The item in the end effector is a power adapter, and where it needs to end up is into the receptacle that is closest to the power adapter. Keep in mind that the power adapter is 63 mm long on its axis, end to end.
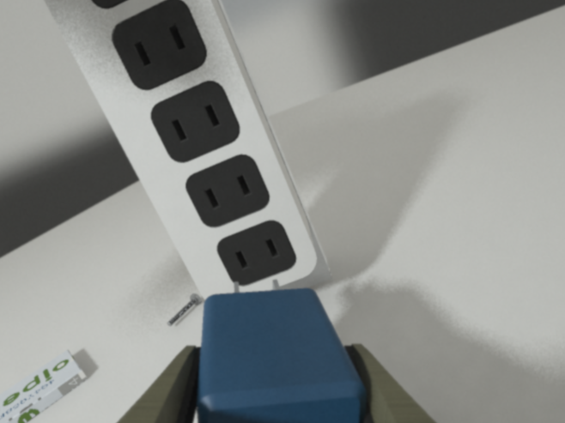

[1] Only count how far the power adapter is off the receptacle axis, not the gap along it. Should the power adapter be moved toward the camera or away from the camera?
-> toward the camera
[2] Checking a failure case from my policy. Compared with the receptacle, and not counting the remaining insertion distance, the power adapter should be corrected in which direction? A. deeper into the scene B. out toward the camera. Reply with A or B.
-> B
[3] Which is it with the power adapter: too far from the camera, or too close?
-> Too far from the camera, 1 mm.
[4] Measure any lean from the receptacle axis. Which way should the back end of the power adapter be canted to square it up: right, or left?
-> It should be canted left.
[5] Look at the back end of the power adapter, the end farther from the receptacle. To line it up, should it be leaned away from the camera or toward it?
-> Away
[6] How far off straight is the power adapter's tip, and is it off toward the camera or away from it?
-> 3°, away from the camera
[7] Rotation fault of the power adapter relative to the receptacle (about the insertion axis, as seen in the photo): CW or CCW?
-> CW
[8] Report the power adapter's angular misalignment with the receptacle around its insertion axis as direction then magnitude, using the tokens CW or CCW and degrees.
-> CW 22
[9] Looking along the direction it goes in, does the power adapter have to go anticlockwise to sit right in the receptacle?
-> Yes
